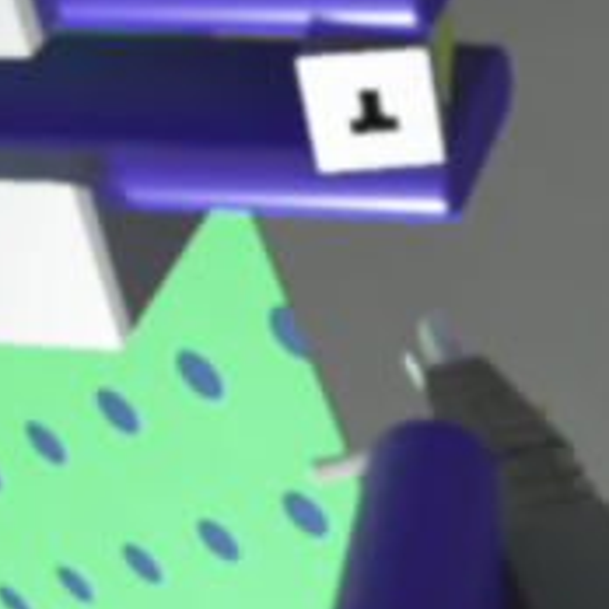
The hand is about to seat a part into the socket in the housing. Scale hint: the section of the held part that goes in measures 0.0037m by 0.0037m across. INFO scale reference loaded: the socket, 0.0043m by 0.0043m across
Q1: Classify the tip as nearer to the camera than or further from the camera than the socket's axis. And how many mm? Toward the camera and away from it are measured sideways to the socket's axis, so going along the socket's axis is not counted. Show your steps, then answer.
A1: Tip at (429, 336), socket at (371, 111)
Gap along the axis ≈ 27.8 mm
Pushed straight in, it lands at (445, 141)
Its miss has a component of 19.2 px further from the camera
Scale that way ≈ 10.51 px/mm
Offset = 19.2 / 10.51 = 1.8 mm
Answer: 1.8 mm further

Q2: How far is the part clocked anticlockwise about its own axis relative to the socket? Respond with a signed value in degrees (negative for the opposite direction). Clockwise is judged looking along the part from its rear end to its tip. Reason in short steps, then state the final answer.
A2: Across its tip, its midline runs from (404, 341) to (454, 331)
Matched to the socket, that would run from (404, 343) to (453, 329)
So it's rolled about 6° clockwise
Answer: -6

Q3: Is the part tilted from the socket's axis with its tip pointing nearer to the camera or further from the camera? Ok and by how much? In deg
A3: 6 degrees further

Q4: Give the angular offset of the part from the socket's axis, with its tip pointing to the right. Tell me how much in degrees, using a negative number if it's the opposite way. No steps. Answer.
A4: -20
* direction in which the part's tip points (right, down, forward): [-0.38, -0.56, 0.73]
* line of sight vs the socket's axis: 30 degrees
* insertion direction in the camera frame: [-0.03, -0.64, 0.77]
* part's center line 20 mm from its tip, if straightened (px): (414, 520)
